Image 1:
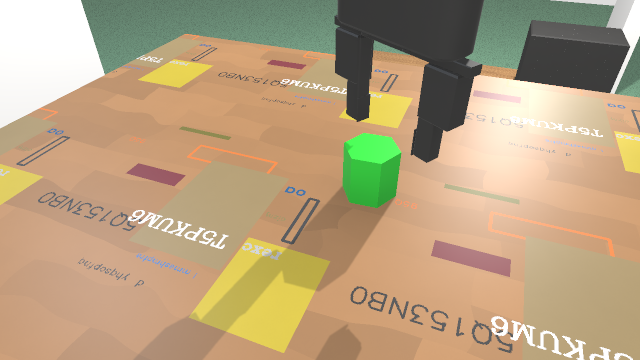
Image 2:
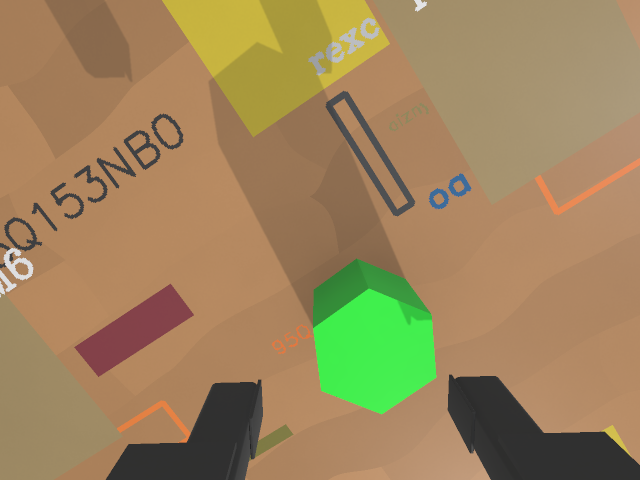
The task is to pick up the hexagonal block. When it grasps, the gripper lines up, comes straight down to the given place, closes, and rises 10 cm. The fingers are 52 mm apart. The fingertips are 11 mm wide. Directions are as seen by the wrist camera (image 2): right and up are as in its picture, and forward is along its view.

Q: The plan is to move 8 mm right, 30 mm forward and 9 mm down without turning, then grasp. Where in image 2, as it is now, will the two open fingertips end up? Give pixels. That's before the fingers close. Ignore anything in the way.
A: (297, 392) and (447, 388)

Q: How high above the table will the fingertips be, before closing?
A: 21 mm

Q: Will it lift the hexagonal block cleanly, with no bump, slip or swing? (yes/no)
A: no

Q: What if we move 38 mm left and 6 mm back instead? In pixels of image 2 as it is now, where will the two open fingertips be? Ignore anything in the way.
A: (115, 405) and (311, 400)

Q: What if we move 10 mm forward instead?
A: (266, 384) and (438, 380)
